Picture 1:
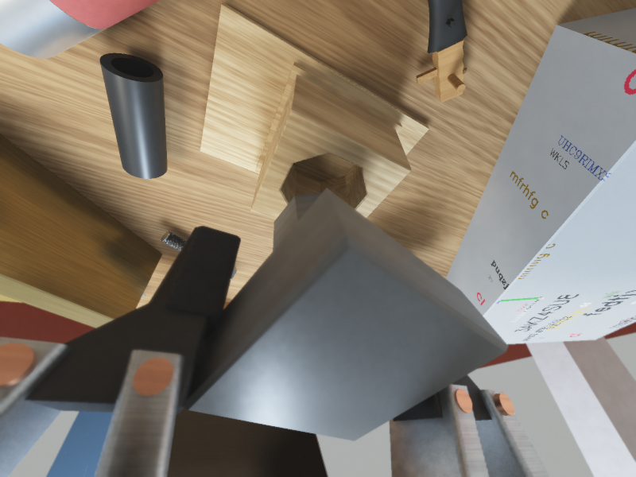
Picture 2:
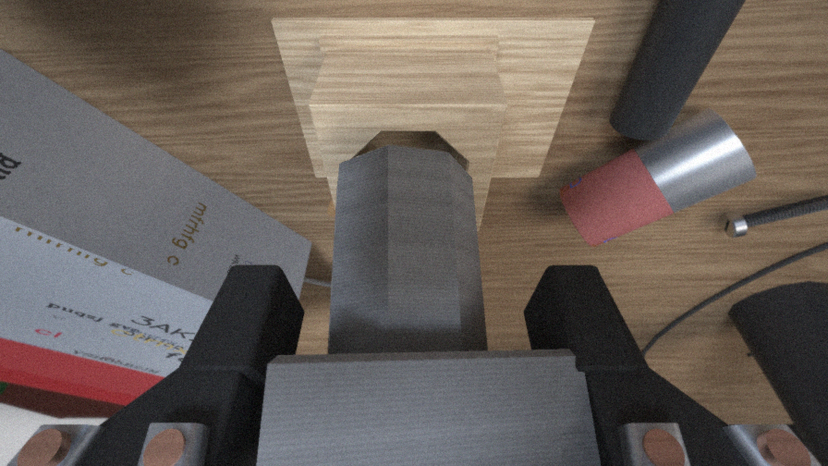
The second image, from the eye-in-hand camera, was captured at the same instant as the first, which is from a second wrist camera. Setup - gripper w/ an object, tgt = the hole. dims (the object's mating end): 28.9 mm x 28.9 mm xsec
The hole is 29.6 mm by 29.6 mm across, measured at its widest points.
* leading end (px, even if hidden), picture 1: (316, 228)
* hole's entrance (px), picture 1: (324, 192)
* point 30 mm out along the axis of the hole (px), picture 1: (326, 260)
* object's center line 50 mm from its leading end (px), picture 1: (346, 355)
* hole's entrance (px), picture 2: (409, 180)
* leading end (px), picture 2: (402, 180)
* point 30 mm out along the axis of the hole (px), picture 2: (407, 276)
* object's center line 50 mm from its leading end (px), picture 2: (406, 427)
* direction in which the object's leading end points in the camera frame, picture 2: [-0.02, -0.94, 0.34]
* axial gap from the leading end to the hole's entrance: 10.1 mm
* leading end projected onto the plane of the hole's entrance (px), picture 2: (403, 152)
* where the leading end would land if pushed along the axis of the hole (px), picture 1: (316, 209)
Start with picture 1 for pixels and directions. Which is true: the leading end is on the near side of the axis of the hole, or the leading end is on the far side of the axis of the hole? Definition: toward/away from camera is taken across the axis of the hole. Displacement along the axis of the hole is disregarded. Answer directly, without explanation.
far side
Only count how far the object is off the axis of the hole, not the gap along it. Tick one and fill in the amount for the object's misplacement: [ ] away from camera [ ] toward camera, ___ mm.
Away from camera, 8.6 mm
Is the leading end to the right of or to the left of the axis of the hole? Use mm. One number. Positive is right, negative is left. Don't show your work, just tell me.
-3.0
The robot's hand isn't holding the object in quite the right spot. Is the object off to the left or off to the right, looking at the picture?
It's off to the left.
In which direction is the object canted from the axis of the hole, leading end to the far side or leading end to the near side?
far side
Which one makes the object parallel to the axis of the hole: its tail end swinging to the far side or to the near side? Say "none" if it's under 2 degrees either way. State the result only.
far side
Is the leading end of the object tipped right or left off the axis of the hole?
left
